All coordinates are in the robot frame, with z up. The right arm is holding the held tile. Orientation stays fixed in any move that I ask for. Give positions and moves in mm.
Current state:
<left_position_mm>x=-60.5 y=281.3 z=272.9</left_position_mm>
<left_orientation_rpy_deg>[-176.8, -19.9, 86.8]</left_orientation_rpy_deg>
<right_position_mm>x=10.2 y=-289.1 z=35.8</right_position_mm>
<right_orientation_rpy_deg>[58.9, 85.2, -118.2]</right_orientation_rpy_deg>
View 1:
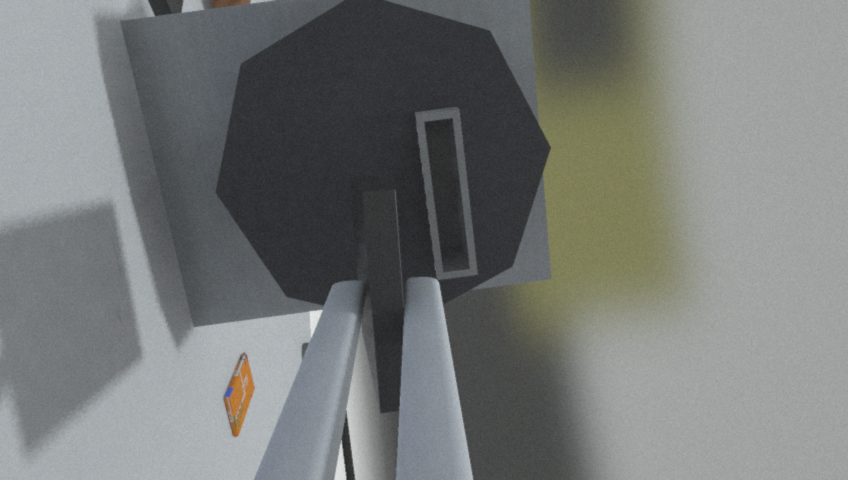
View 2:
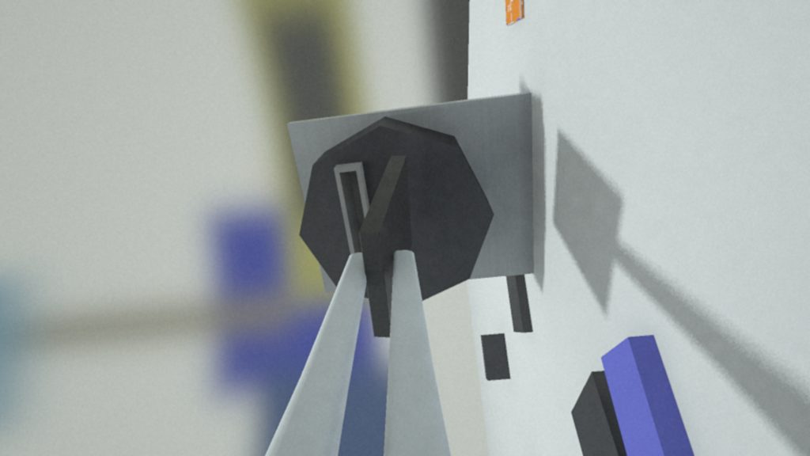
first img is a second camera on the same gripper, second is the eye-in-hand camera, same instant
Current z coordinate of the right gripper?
35.8
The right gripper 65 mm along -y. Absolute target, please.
x=10.2 y=-354.1 z=35.8
